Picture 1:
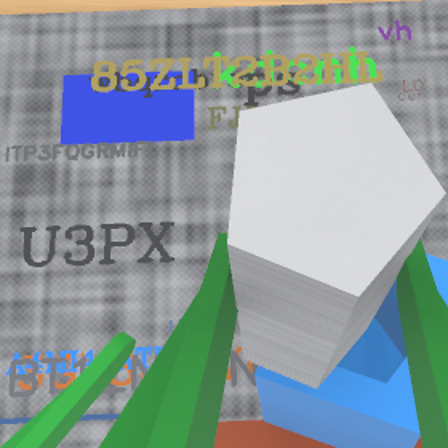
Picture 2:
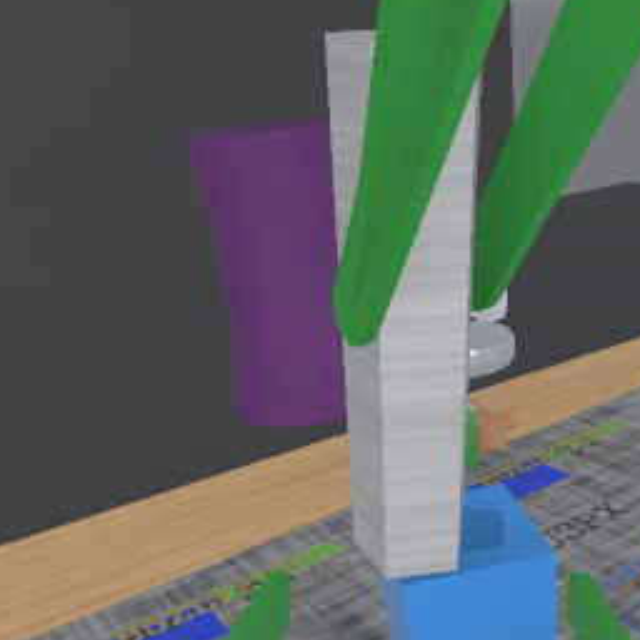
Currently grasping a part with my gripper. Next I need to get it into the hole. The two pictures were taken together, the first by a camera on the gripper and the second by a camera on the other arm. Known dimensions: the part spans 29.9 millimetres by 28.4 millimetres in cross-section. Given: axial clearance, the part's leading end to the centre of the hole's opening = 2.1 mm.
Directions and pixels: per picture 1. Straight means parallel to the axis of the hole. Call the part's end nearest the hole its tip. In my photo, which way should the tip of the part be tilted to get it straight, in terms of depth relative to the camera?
Toward the camera
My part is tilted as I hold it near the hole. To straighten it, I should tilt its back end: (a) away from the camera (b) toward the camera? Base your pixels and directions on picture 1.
a
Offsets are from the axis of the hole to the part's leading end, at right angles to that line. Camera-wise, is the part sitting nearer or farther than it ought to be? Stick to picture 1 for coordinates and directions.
nearer
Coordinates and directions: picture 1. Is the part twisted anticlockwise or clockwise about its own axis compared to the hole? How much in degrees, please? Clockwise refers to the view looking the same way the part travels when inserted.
2 degrees clockwise
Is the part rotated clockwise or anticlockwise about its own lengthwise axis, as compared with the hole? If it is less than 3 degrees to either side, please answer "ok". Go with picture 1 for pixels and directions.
ok
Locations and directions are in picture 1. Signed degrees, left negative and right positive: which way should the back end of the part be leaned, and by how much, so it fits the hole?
-3°
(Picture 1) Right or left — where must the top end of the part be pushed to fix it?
It must be pushed to the left.
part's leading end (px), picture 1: [300, 324]
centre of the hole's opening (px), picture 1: [366, 321]
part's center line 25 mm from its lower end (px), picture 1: [304, 306]
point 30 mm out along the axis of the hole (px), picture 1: [373, 281]
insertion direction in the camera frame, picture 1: [-0.01, 0.37, 0.93]
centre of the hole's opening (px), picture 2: [457, 529]
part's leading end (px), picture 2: [412, 545]
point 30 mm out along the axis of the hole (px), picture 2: [449, 430]
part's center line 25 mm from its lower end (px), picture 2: [412, 464]
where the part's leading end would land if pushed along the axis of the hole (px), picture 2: [413, 552]
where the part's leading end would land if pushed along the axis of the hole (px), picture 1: [300, 327]
